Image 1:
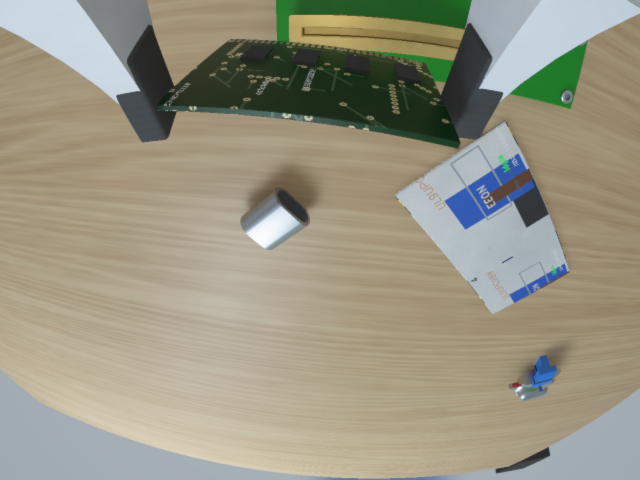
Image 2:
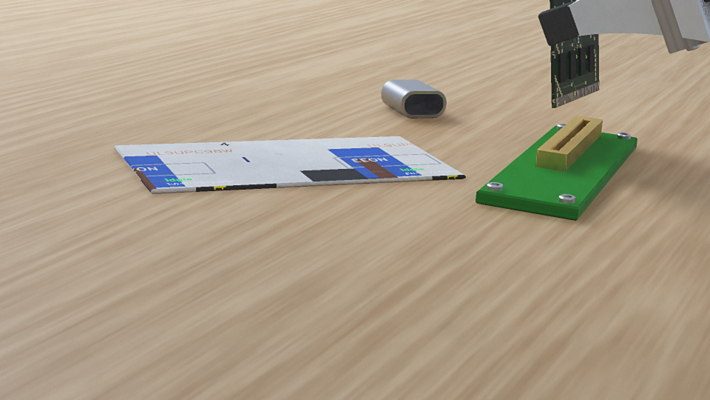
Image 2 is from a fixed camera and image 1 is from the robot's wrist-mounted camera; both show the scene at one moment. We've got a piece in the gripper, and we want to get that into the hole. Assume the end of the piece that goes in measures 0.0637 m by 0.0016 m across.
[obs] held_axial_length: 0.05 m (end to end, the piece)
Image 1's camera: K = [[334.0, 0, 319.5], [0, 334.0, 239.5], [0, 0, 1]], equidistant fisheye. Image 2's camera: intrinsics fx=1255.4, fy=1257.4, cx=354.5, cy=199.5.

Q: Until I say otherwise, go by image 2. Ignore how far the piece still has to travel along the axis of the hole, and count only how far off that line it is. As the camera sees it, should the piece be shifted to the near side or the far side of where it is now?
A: the near side
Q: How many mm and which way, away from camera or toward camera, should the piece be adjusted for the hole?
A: 24.1 mm toward the camera.
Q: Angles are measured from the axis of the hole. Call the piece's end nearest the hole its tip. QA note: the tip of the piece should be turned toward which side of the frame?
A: Left
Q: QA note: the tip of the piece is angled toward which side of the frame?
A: Right
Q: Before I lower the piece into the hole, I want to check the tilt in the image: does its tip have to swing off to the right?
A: No
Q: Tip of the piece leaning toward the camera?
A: Yes
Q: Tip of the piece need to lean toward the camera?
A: No
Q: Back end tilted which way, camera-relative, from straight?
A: Away from the camera.
